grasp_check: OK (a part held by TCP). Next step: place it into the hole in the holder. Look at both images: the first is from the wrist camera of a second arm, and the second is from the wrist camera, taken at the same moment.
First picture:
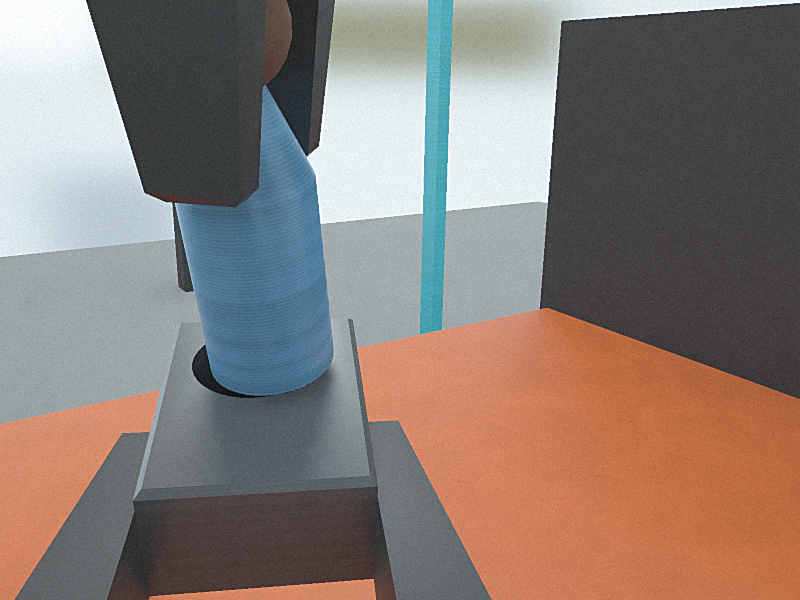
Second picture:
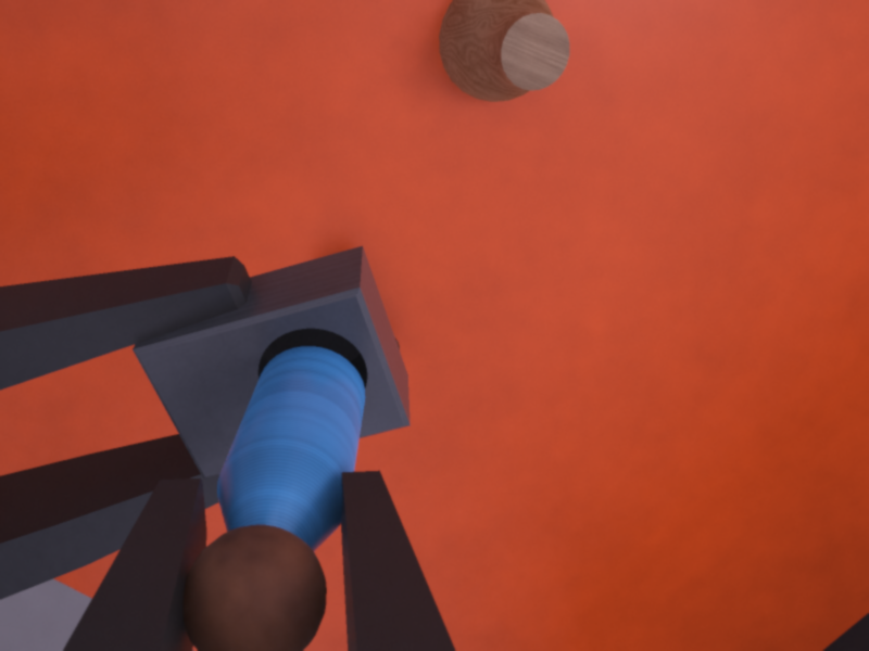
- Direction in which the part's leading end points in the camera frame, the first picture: [0.04, 0.85, 0.53]
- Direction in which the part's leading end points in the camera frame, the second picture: [0.00, -0.42, 0.91]
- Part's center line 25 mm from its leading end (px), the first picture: (250, 217)
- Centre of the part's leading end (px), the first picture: (273, 359)
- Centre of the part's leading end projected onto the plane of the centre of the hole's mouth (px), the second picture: (312, 390)
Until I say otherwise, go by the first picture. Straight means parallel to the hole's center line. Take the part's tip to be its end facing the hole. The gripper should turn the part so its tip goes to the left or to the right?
So the tip goes to the left.
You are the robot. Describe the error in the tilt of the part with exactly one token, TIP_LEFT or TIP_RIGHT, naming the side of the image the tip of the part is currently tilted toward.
TIP_RIGHT
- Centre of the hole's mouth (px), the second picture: (313, 375)
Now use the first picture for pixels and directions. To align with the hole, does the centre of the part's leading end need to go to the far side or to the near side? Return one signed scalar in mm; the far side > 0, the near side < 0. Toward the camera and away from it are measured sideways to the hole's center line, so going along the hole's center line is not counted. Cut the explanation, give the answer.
1
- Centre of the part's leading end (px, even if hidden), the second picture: (312, 392)
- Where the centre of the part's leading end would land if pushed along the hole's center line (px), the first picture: (273, 364)
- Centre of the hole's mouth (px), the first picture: (255, 360)
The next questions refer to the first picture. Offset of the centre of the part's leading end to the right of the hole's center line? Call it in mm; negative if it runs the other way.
3
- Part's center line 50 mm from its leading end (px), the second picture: (257, 591)
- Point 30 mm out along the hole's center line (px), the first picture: (244, 185)
